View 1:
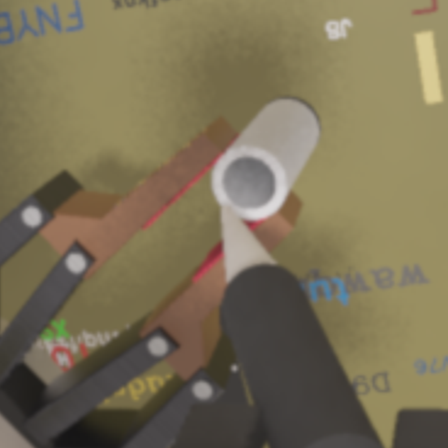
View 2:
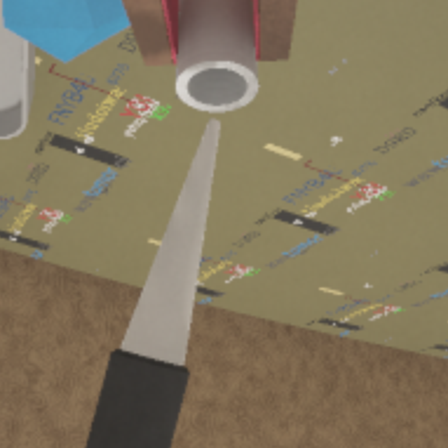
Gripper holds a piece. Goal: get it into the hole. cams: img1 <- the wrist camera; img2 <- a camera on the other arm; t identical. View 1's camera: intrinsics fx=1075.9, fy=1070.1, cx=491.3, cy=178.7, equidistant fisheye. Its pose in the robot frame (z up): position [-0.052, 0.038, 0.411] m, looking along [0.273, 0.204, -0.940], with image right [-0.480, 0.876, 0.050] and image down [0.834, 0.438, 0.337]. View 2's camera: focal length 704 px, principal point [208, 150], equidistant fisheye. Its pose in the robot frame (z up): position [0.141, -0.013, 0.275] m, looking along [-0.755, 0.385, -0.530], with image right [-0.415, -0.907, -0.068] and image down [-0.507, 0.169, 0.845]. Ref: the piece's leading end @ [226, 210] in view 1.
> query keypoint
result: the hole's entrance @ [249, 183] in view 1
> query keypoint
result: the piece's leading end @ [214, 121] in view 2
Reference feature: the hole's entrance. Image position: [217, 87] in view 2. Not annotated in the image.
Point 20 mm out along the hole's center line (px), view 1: [228, 212]
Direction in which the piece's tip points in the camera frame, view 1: [-0.36, -0.31, 0.88]
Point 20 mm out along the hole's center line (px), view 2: [217, 171]
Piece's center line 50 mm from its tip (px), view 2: [145, 381]
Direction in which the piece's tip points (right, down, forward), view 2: [0.25, -0.93, 0.29]
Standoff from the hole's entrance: 11.2 mm
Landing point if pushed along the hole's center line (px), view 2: [214, 75]
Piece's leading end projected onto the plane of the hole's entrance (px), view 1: [238, 194]
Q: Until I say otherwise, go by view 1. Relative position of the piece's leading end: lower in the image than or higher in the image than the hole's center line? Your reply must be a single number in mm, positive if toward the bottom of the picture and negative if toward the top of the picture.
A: 2.7
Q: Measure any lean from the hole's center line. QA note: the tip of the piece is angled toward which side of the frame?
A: Left
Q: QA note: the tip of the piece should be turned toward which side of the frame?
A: Right
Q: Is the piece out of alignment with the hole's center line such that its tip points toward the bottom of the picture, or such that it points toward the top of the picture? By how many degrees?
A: Up, 2.3 deg
